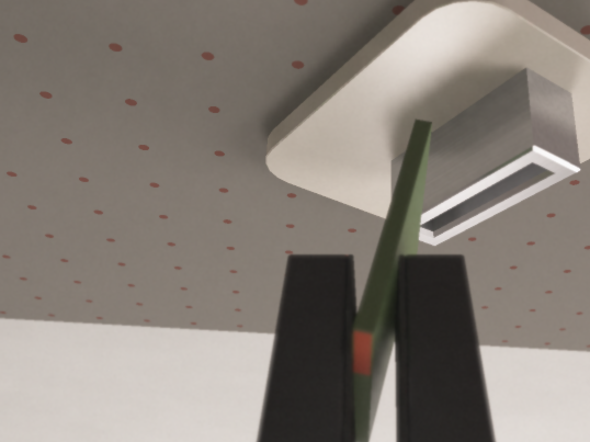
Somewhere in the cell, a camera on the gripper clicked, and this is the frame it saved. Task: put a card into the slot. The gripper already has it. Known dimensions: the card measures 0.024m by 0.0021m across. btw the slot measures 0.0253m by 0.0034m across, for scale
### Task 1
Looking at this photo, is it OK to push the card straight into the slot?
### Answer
No. Tilt the card's rear end 10° right and 16° to the far side, pivoting on its leading end. Turn it 37° clockwise, as seen from its rear end. Shift the card 9 mm right and 15 mm to the far side. Then slide it straight in.
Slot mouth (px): (478, 203)
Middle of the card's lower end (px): (416, 189)
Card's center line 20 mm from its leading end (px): (385, 306)
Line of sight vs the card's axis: 45°
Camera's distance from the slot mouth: 11.6 cm
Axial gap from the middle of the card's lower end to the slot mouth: 6 mm
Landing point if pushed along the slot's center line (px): (416, 153)
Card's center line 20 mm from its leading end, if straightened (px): (418, 330)
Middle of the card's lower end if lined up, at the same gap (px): (479, 237)
